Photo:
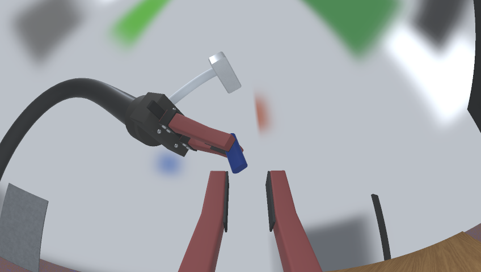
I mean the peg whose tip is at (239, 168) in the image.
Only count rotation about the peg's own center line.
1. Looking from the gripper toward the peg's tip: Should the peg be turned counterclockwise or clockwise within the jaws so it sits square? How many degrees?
counterclockwise, 14°
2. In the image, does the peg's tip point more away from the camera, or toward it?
toward
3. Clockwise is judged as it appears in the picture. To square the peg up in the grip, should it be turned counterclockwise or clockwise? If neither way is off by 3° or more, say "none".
clockwise
